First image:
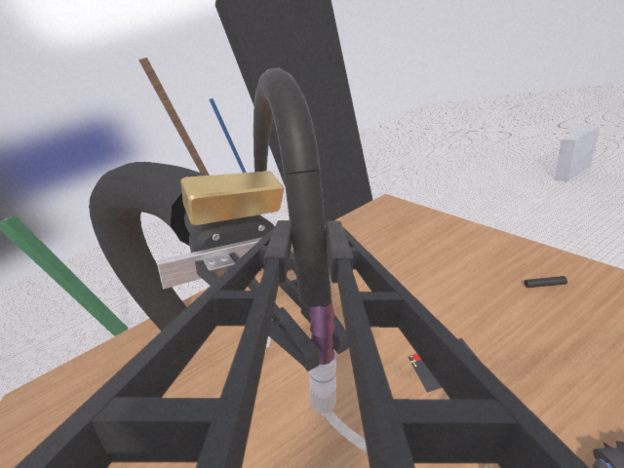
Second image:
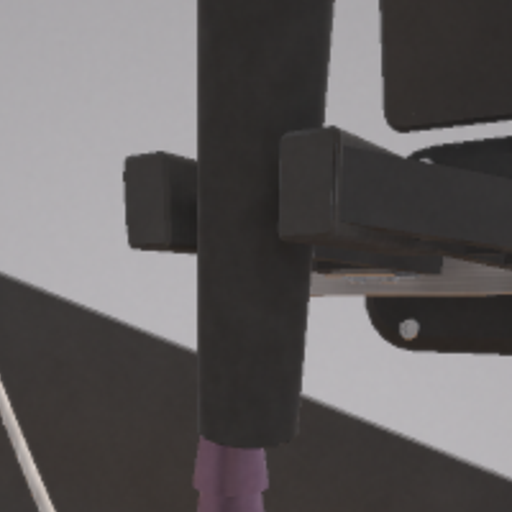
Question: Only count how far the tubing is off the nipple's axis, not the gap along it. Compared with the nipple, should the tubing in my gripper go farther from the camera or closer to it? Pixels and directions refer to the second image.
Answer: It should go farther from the camera.
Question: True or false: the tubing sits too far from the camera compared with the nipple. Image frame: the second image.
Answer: False
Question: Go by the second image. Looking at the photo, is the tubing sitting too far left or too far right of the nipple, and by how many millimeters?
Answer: Too far right, 2 mm
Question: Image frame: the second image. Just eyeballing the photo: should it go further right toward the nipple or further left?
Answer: It should go further left.
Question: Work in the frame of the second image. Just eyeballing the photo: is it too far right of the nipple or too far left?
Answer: It's too far right.
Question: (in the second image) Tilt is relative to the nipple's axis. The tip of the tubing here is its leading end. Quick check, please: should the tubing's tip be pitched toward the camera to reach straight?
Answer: Yes
